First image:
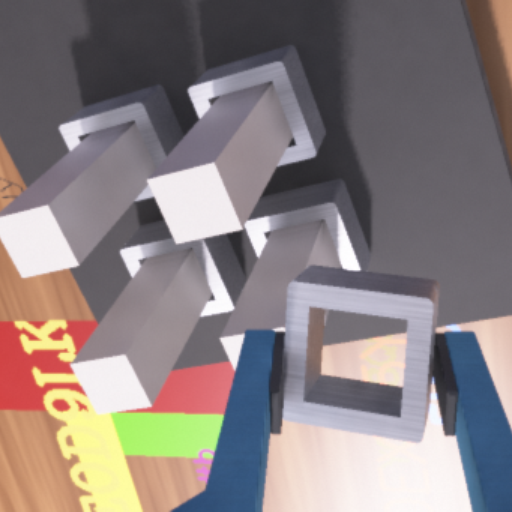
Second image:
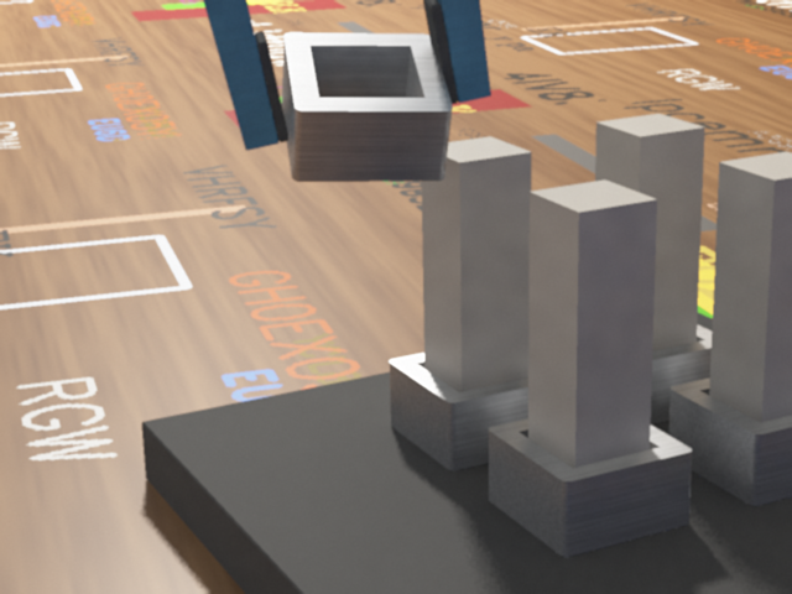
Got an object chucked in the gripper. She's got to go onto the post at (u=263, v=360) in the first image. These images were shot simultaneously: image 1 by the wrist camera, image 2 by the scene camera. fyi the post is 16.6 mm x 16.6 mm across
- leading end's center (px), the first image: [367, 337]
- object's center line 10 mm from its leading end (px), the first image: [359, 352]
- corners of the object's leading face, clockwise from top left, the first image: [307, 263], [440, 279], [429, 412], [299, 391]
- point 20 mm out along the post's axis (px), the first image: [240, 422]
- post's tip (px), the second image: [475, 149]
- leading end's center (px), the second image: [360, 140]
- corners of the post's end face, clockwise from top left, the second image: [420, 146], [490, 136], [531, 152], [459, 162]
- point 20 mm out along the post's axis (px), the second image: [475, 51]
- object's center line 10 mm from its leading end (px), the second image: [364, 95]
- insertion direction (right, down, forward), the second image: [0.02, 0.95, 0.32]
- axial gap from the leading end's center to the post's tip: 0.66 cm
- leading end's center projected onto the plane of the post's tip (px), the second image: [361, 174]
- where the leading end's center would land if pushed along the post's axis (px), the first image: [371, 318]
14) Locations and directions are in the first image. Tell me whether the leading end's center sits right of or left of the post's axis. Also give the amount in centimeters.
right, 2.08 cm
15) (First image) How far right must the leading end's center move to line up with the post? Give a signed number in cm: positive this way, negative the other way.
-2.08
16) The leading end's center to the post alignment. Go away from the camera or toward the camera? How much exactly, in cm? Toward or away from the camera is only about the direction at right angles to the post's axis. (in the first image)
away, 2.12 cm
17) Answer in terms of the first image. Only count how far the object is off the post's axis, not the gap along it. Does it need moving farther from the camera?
Yes.
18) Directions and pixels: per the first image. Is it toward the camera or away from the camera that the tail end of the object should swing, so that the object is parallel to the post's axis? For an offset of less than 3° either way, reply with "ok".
away
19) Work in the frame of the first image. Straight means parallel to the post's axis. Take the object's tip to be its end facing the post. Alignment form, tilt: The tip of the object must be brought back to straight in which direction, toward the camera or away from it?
The tip must be brought back 18.4° toward the camera.
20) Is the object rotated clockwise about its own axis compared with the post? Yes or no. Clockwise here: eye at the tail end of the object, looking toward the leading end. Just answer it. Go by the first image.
yes
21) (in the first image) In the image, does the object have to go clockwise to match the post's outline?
No.
